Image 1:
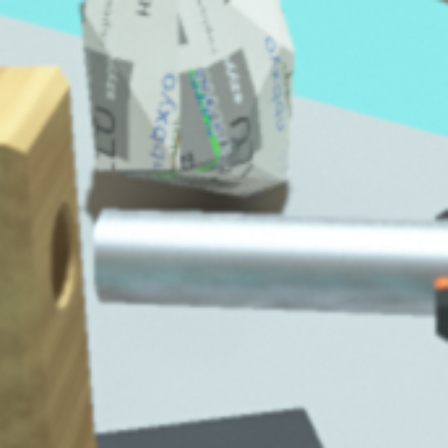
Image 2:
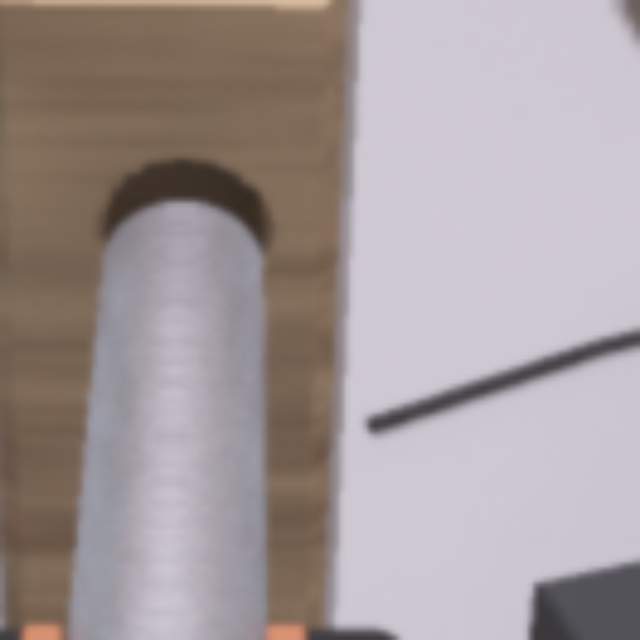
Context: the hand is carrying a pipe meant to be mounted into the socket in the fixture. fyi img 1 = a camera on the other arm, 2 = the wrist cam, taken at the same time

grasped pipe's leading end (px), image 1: [103, 256]
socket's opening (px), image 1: [63, 255]
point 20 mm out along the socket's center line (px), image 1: [205, 259]
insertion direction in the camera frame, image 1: [-0.99, -0.03, 0.16]
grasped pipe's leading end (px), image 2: [182, 270]
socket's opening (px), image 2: [184, 233]
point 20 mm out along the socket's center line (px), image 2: [180, 371]
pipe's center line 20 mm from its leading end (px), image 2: [176, 415]
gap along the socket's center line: 6 mm
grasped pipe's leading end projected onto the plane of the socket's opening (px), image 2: [183, 233]
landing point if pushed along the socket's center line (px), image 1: [63, 255]

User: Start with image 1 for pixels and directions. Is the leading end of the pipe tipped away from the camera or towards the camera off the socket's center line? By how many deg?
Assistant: 0°
